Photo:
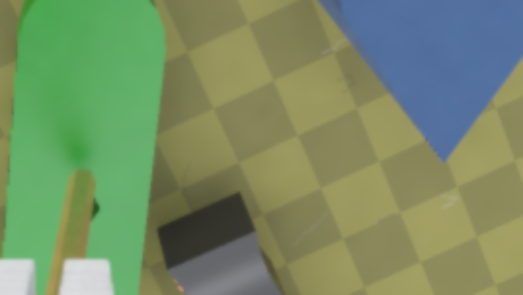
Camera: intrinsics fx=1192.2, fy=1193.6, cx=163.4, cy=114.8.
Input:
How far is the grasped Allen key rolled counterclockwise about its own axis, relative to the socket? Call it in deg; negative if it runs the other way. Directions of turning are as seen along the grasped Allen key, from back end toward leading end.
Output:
-2
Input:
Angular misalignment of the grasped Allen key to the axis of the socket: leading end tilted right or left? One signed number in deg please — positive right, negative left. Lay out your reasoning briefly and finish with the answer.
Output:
Leading end at [82, 179]
20 mm back along its center line: [71, 242]
If it were straight, that would be at [91, 246]
The difference has a component of 18.6 px left
At about 8.33 px/mm, that's 18.6 / 8.33 = 2.2 mm
Its back end leans asin(2.2 / 20) = 6° that way, so its leading end points right
Answer: 6
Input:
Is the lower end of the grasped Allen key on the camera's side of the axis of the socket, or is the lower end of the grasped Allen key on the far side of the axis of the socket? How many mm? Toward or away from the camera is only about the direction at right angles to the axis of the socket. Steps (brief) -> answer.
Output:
Leading end at [82, 179], socket at [84, 208]
Gap along the axis ≈ 3.8 mm
Pushed straight in, it lands at [81, 168]
Its miss has a component of 40.2 px towards the camera
Scale that way ≈ 6.51 px/mm
Offset = 40.2 / 6.51 = 6.2 mm
Answer: camera's side, 6.2 mm
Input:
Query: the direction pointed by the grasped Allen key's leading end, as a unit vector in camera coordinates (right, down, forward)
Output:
[0.00, -0.33, 0.94]
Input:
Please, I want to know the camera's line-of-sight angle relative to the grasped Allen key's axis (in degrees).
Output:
23°
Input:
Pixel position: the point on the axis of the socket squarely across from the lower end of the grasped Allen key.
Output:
[86, 220]
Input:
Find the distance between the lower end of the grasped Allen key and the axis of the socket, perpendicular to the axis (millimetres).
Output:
6.2 mm
